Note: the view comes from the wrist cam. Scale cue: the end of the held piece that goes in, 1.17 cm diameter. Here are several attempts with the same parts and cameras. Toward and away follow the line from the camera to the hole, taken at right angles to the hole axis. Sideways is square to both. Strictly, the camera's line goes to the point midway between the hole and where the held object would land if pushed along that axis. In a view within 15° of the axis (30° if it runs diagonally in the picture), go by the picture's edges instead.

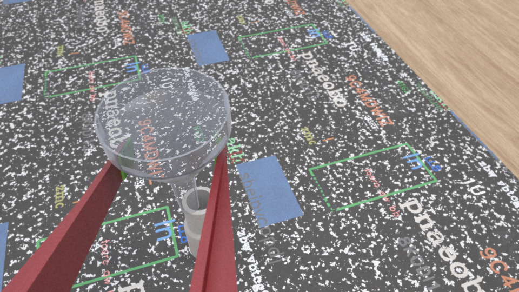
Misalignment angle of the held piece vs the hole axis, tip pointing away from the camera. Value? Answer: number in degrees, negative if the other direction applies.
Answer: 2
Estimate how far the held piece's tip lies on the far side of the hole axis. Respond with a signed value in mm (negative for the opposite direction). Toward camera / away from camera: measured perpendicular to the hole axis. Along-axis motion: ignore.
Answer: -10.3
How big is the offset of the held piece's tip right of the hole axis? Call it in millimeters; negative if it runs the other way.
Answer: -5.2
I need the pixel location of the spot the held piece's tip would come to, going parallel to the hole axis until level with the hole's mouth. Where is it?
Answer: [192, 218]
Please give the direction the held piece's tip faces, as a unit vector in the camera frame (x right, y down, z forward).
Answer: [0.02, 0.64, 0.76]

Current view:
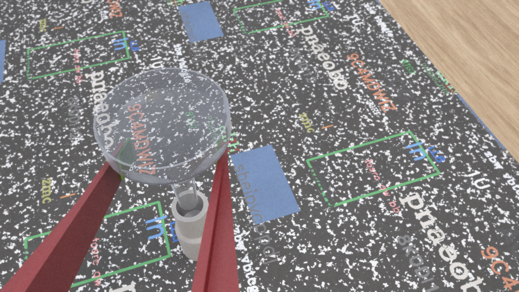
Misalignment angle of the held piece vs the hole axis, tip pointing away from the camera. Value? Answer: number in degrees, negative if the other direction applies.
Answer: 0
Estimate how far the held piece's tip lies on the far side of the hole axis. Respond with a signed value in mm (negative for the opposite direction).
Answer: 0.0
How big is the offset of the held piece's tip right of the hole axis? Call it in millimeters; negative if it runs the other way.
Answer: 0.0
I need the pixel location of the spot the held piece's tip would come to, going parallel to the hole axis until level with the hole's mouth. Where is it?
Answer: [189, 205]
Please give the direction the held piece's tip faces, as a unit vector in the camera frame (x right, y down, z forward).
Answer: [0.00, 0.59, 0.81]

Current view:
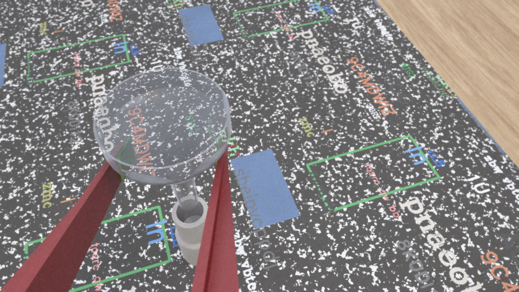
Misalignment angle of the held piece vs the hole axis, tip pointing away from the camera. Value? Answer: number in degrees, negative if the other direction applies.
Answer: 0
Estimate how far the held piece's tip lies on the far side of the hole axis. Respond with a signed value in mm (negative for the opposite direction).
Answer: 2.0
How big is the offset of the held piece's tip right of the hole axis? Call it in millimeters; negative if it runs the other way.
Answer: 0.7
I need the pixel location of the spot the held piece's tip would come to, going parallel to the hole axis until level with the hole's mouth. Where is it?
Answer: [190, 207]
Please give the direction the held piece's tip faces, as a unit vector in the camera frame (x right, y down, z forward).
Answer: [0.00, 0.59, 0.81]
